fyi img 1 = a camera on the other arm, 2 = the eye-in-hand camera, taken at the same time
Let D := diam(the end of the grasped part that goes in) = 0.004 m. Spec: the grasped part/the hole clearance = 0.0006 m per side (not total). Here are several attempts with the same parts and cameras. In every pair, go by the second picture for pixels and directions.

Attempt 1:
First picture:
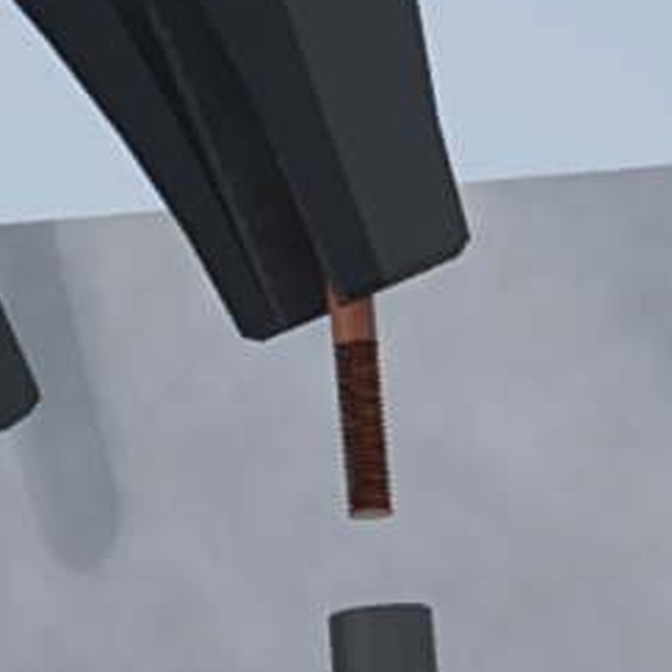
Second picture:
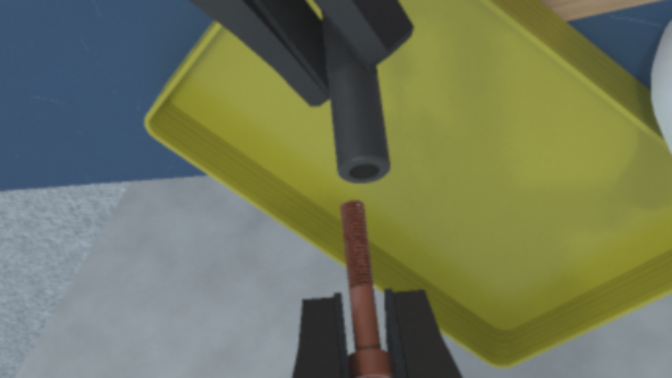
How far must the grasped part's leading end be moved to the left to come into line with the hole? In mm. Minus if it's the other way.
-3
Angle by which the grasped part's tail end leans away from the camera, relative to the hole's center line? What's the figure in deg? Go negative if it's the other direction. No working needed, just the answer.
0
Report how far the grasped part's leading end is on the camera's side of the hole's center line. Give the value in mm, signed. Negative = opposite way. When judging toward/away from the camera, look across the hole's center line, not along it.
+3
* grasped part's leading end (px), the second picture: (352, 205)
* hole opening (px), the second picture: (364, 171)
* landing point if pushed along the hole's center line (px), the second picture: (347, 165)

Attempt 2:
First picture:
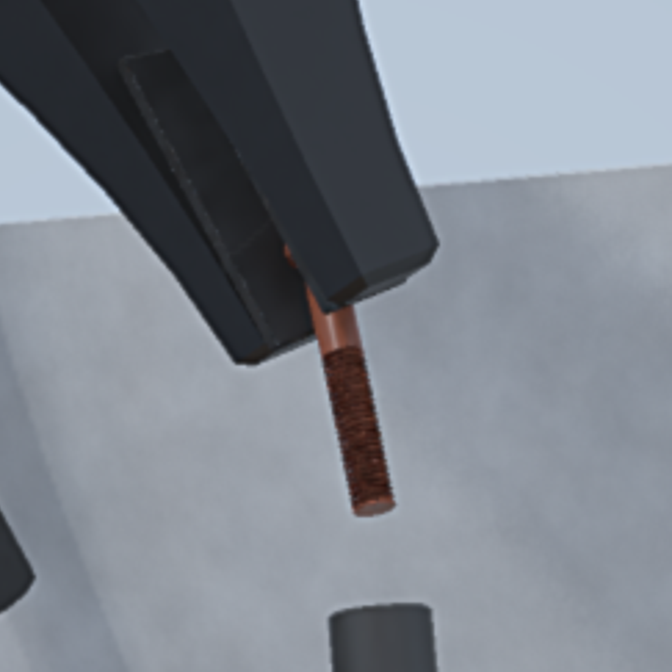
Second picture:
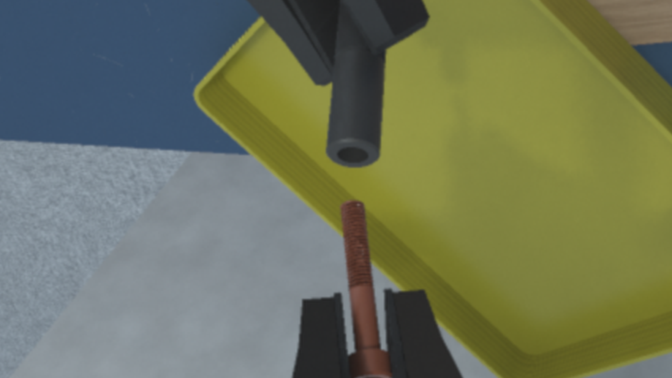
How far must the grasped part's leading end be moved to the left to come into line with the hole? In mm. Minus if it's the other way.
+1
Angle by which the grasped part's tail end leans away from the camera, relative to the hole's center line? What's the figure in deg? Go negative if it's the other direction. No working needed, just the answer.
0
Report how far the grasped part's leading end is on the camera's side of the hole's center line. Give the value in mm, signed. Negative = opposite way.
-1
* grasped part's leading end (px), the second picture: (352, 205)
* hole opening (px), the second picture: (352, 155)
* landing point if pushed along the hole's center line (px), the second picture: (355, 158)

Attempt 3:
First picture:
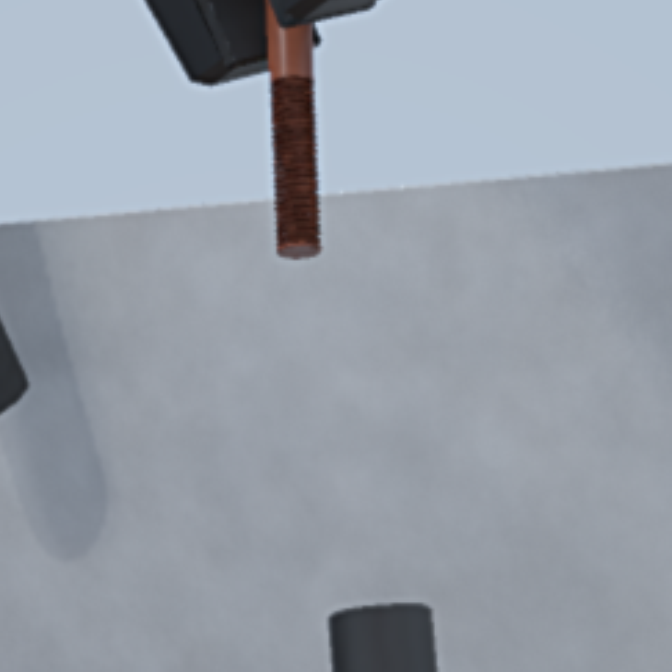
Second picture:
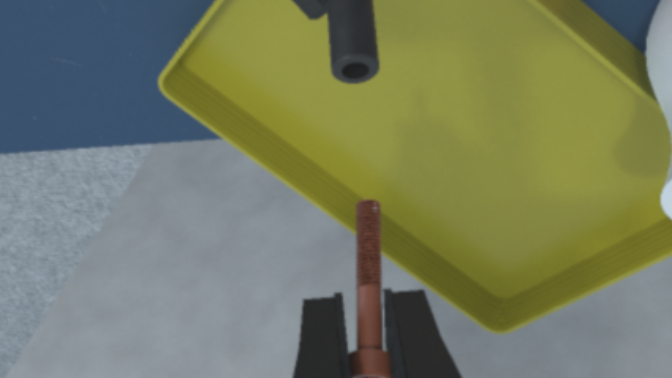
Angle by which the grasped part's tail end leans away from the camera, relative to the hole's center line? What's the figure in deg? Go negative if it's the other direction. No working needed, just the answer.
0
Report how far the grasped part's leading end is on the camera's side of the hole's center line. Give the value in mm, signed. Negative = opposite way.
+6
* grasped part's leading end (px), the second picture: (368, 204)
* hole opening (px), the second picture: (355, 70)
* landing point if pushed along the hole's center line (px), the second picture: (355, 51)

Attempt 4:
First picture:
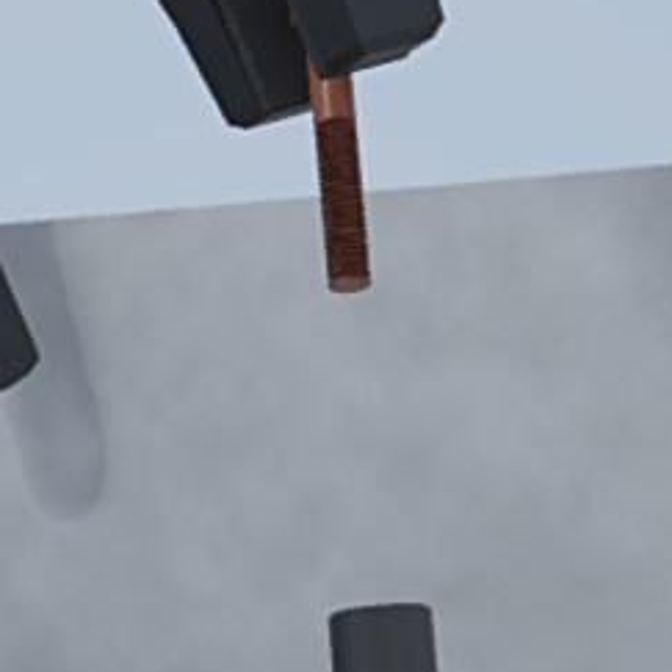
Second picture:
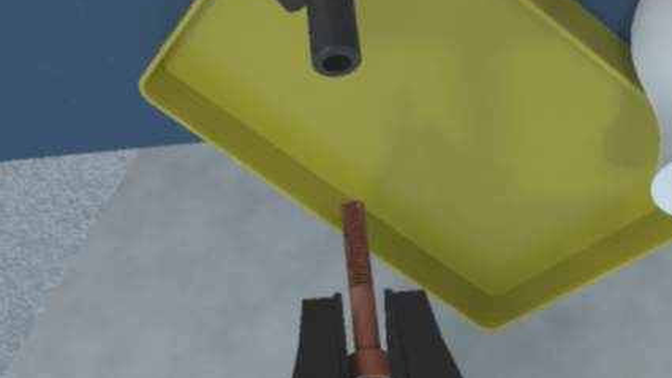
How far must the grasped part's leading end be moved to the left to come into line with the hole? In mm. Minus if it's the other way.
0
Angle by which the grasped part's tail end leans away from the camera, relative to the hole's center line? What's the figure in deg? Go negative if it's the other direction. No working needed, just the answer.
0
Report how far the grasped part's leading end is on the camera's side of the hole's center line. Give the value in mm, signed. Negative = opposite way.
0
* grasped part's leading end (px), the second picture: (352, 205)
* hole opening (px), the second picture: (336, 63)
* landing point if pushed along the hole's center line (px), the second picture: (336, 63)
